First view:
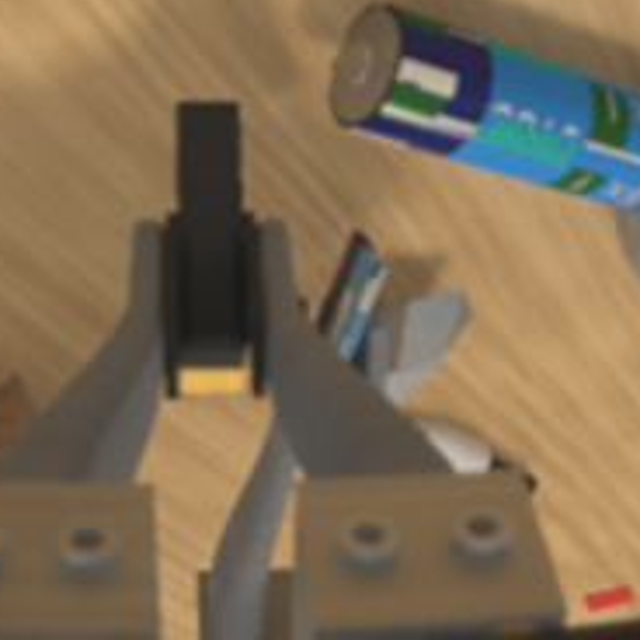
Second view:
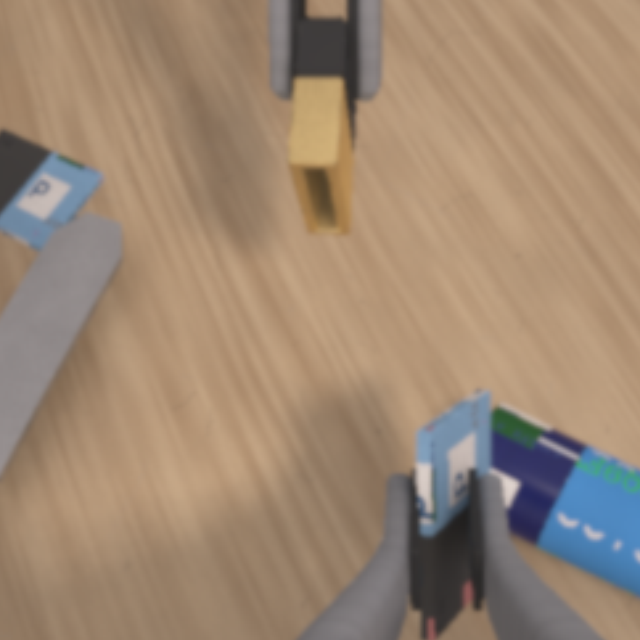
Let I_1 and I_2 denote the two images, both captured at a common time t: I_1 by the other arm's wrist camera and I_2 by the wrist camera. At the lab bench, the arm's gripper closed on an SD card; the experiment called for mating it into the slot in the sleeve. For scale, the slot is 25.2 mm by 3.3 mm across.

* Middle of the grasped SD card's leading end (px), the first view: (350, 339)
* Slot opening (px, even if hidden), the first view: (209, 279)
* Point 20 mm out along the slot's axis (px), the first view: (208, 316)
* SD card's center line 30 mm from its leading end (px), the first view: (332, 297)
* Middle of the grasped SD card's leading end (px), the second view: (455, 408)
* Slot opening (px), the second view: (321, 202)
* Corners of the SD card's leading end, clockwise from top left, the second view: (416, 429), (477, 388), (490, 390), (430, 431)
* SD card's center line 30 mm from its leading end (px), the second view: (457, 597)
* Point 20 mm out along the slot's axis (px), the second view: (314, 327)
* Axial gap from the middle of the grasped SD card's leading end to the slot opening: 32.1 mm
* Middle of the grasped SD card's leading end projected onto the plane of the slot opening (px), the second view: (455, 201)
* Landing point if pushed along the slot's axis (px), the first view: (375, 283)
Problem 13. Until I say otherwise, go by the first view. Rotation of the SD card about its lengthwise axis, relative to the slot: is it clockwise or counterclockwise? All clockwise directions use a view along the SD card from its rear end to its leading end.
Counterclockwise
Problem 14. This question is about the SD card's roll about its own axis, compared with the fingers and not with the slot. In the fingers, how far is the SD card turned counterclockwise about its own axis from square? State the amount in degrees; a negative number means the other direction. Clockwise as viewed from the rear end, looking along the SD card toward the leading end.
22
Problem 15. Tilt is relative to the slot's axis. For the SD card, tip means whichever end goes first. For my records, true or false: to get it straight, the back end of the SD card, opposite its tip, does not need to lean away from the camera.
True
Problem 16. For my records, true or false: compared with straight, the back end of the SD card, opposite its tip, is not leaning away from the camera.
False
